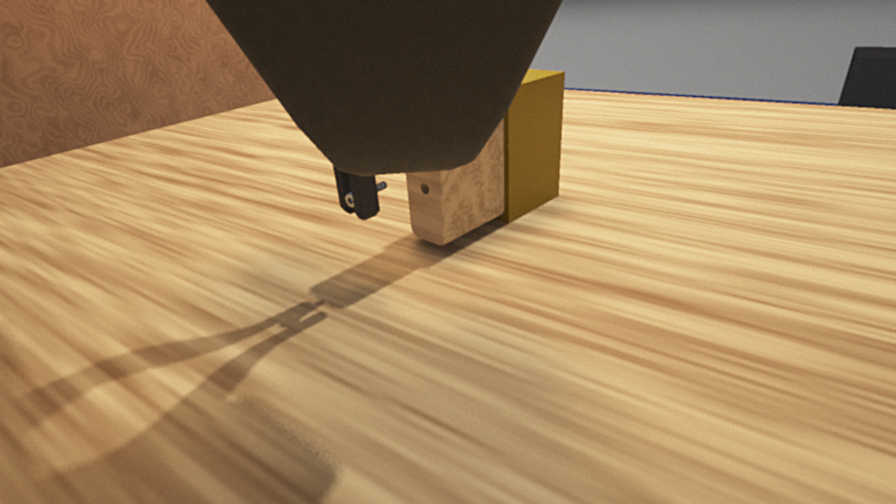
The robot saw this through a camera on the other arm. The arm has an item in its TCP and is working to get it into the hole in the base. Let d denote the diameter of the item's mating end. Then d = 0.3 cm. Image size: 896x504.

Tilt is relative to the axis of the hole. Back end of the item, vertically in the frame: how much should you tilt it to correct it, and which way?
3°, up
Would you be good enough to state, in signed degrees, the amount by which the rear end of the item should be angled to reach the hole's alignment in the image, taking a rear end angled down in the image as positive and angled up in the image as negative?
-3°
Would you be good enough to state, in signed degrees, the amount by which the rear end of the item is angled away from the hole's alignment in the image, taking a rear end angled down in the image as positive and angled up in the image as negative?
+3°
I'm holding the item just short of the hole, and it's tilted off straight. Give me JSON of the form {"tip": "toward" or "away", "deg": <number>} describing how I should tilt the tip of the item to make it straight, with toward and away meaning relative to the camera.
{"tip": "toward", "deg": 7}
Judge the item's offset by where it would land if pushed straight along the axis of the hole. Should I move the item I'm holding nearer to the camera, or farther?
I should move it farther.
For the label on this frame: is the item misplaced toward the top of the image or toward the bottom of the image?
Top
